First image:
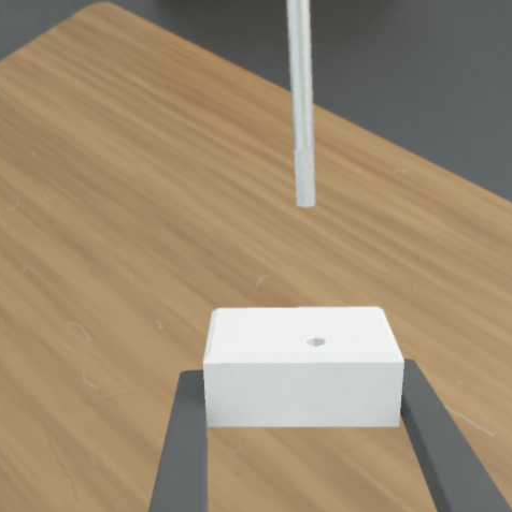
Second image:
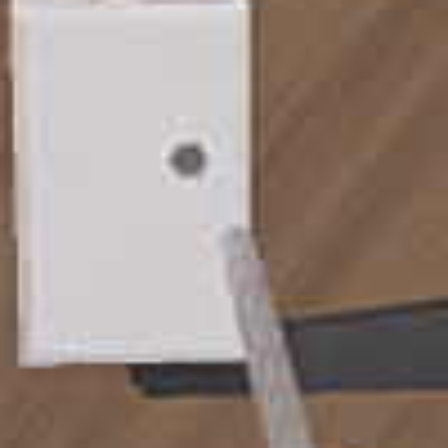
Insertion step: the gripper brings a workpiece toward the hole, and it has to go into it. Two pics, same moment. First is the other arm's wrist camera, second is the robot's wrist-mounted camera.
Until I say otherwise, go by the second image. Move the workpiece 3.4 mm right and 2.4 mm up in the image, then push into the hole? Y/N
No. That move goes the wrong way. Tilt the workpiece's rear end 3.1 degrees up in the image, pivoting on its tip. Twist it 12.7 degrees counterclockwise, as seen from its rear end. Move the workpiece 3.4 mm left and 2.4 mm up in the image. Then slide it straight in.
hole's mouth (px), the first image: (315, 341)
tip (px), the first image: (306, 204)
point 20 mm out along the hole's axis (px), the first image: (317, 245)
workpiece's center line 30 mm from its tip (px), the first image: (298, 22)
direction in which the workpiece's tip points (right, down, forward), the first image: [0.09, 0.91, 0.39]
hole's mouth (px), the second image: (188, 162)
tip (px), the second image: (236, 241)
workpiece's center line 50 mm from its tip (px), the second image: (279, 407)
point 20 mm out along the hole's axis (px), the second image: (197, 199)
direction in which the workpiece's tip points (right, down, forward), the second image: [-0.01, -0.39, 0.92]
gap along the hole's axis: 28.8 mm
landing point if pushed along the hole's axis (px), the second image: (219, 184)
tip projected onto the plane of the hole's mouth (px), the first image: (304, 348)
